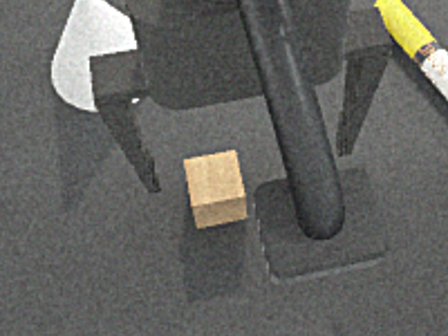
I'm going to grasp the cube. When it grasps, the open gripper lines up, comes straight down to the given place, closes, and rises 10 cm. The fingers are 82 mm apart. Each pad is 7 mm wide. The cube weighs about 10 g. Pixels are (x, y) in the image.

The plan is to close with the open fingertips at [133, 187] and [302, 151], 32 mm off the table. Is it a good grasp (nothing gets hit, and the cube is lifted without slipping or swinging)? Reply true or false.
false
